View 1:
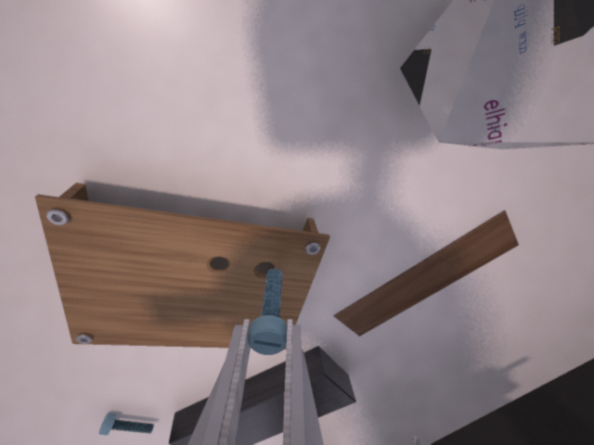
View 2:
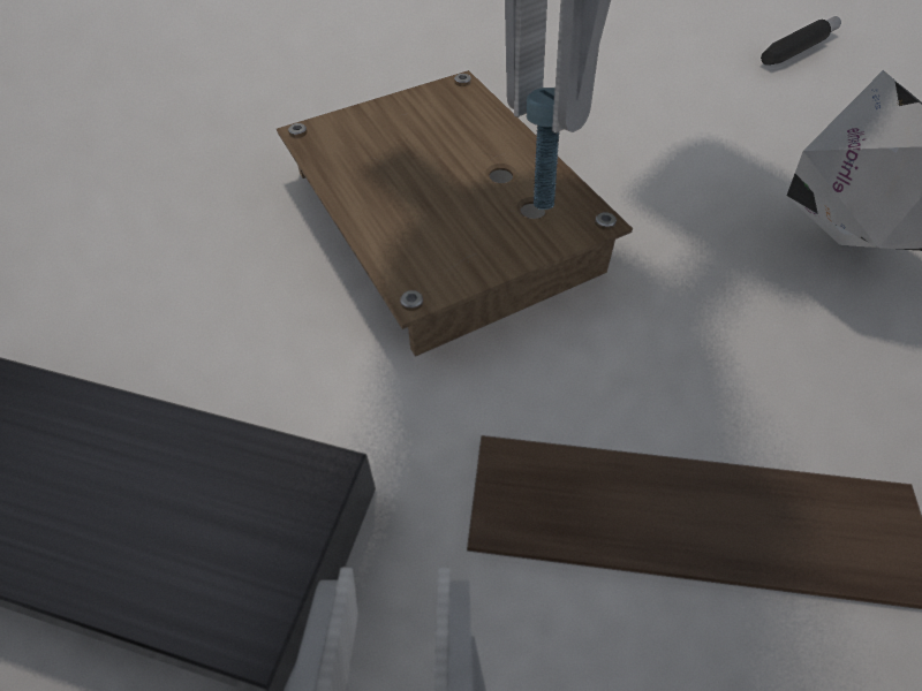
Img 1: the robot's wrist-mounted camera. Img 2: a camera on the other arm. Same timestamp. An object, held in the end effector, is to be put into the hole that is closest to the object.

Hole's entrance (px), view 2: (533, 207)
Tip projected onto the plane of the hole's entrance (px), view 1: (274, 268)
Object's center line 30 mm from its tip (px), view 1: (267, 341)
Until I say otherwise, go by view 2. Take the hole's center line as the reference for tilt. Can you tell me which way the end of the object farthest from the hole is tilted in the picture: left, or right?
Left
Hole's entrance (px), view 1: (265, 270)
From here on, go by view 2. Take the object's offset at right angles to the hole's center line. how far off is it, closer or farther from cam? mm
closer, 2 mm
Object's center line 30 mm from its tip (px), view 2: (549, 99)
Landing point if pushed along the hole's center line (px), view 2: (542, 212)
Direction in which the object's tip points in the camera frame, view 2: [0.04, 0.71, 0.70]
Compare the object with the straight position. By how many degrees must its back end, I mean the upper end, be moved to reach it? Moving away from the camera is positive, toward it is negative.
-8°
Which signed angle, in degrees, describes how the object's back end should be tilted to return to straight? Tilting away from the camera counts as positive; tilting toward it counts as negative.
-8°
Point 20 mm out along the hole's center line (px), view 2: (540, 148)
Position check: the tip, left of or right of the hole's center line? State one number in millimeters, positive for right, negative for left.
3
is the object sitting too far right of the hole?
yes
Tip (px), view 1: (274, 274)
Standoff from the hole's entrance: 3 mm
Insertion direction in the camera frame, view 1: [-0.14, -0.55, 0.83]
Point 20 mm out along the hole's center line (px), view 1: (268, 311)
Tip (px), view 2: (543, 204)
